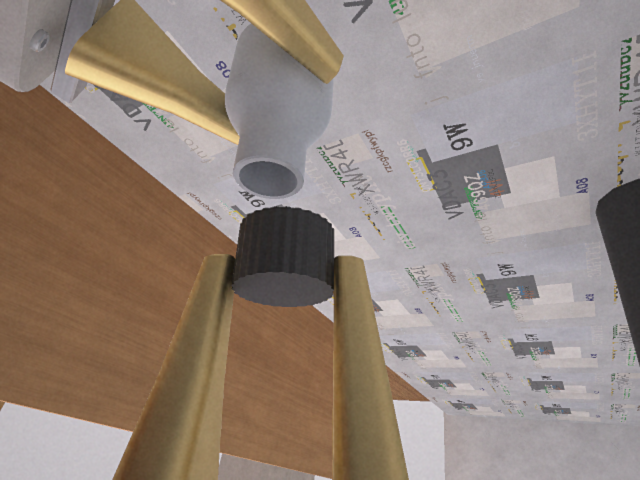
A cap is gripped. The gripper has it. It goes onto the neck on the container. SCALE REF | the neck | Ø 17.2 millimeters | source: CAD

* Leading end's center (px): [287, 231]
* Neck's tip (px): [268, 180]
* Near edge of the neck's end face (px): [270, 157]
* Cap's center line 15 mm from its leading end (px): [283, 291]
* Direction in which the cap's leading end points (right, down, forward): [0.02, -0.89, 0.46]
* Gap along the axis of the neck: 11.4 mm
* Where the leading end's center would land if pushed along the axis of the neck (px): [291, 191]
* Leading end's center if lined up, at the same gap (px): [262, 220]
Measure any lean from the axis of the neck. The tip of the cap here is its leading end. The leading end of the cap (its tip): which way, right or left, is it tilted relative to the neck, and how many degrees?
Left, 2°
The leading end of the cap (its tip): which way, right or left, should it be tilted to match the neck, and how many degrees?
Right, 2°
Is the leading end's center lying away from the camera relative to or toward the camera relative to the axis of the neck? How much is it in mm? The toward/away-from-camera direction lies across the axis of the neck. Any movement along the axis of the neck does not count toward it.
Away, 3.6 mm
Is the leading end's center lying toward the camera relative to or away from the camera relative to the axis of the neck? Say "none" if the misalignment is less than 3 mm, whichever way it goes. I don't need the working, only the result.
Away
